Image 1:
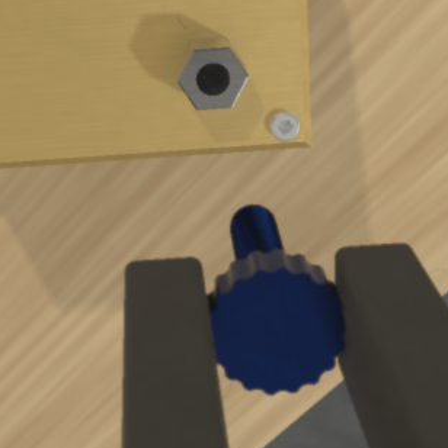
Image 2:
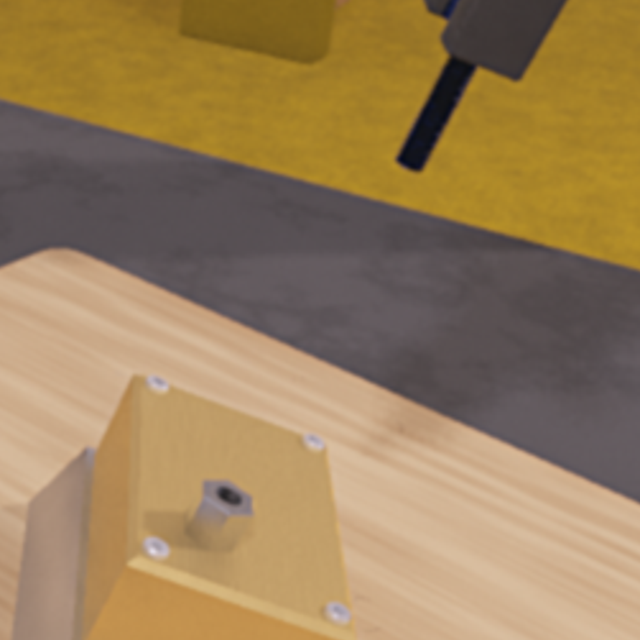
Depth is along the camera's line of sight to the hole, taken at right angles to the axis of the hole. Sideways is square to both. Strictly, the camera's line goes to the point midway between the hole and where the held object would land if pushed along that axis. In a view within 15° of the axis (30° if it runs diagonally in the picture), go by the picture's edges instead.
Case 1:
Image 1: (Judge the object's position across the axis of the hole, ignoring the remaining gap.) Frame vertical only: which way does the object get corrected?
Toward the top
